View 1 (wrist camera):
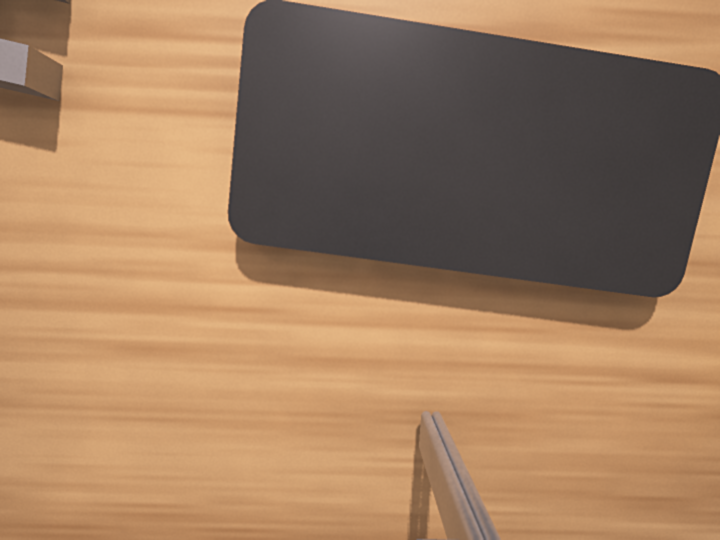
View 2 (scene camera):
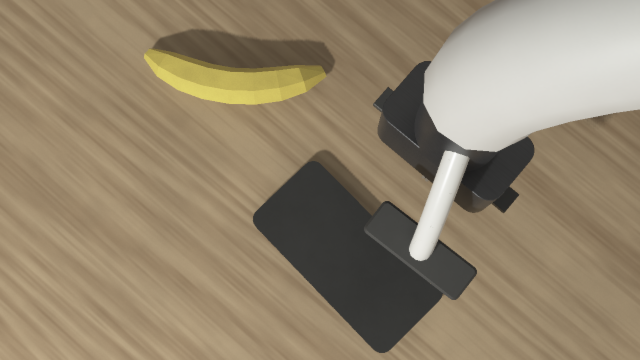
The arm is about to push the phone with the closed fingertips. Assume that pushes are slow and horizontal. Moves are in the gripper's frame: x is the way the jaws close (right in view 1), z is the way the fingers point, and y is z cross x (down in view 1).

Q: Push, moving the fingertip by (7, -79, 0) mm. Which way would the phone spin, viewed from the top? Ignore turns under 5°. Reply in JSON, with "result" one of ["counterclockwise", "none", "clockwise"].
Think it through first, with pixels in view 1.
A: The push goes from (429, 429) to (468, 189).
In view 1, it goes mostly up.
The center of mass is at (471, 161).
The push's line passes through the center of mass.
Pushing up, through the center of mass, slides it with almost no turn.
Answer: {"result": "none"}
